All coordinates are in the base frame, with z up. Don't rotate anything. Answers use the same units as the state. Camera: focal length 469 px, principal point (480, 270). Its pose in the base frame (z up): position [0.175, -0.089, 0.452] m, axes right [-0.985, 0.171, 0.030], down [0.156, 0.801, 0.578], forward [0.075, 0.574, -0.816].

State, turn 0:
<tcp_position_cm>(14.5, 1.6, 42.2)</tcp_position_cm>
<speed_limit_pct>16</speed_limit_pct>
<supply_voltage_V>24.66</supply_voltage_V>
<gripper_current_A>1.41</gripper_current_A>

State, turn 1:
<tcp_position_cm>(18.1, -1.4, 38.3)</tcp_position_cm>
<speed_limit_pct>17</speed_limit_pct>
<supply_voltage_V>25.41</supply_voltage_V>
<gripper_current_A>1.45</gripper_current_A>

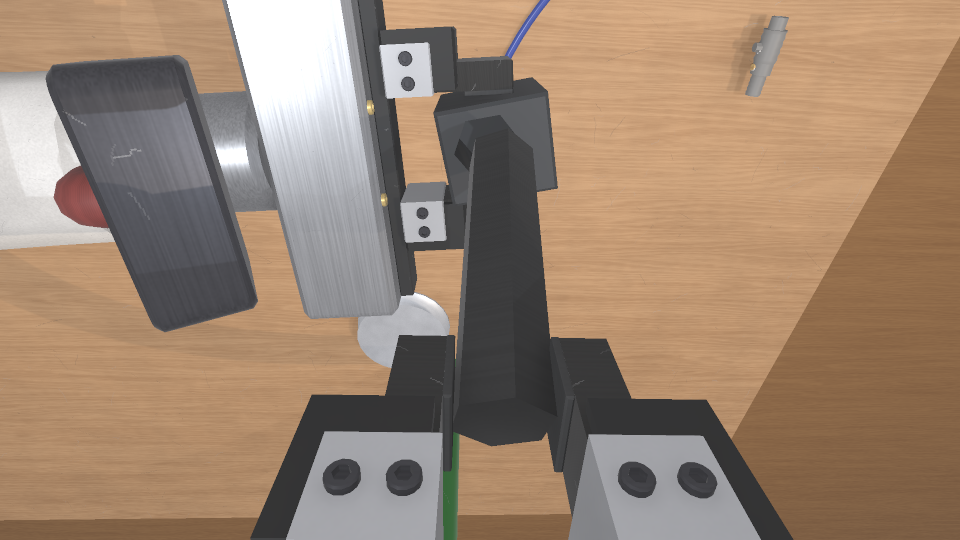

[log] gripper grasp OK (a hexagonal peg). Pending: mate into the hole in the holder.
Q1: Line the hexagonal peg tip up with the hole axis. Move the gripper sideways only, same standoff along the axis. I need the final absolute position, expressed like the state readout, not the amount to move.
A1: (18.5, -1.4, 38.3)
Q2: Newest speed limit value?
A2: 17%
